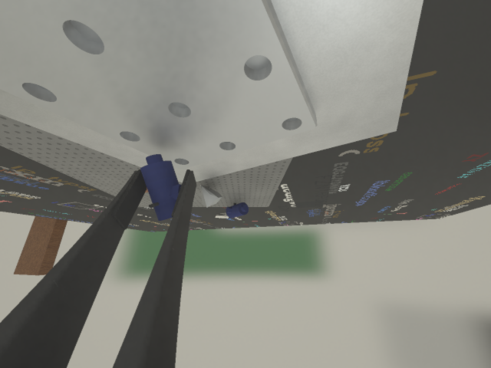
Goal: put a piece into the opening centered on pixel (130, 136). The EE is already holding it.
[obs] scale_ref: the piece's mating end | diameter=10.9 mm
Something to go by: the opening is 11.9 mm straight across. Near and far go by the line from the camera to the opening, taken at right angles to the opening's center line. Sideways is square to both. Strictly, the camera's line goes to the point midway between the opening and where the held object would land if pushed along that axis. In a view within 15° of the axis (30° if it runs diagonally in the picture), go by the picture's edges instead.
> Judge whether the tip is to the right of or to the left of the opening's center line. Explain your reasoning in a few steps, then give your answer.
Tip at x=153, y=156, opening at x=130, y=136
Gap along the axis ≈ 6.9 mm
Pushed straight in, it lands at x=154, y=147
Its miss has a component of 26.5 px to the right
Scale that way ≈ 1.64 px/mm
Offset = 26.5 / 1.64 = 16.2 mm
Answer: right
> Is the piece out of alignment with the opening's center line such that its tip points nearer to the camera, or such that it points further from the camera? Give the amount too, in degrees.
11° nearer
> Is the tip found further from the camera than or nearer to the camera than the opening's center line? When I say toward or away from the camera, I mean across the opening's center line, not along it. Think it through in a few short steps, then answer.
Tip at x=153, y=156, opening at x=130, y=136
Gap along the axis ≈ 6.9 mm
Pushed straight in, it lands at x=154, y=147
Its miss has a component of 4.8 px further from the camera
Scale that way ≈ 0.67 px/mm
Offset = 4.8 / 0.67 = 7.2 mm
Answer: further
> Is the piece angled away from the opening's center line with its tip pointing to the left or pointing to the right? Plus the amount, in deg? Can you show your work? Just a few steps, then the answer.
Tip at x=153, y=156
30 mm back along its center line: x=166, y=195
If it were straight, that would be at x=146, y=195
The difference has a component of 21.1 px to the right
At about 1.54 px/mm, that's 21.1 / 1.54 = 13.7 mm
Its rear end leans asin(13.7 / 30) = 27° that way, so its tip points to the left
Answer: 27° left
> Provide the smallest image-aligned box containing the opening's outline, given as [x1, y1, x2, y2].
[119, 131, 140, 141]
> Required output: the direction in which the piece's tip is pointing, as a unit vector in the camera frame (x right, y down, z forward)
[-0.30, -0.95, -0.06]
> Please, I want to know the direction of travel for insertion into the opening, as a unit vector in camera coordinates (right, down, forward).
[0.00, -0.94, 0.34]
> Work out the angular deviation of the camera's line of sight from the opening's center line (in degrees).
61
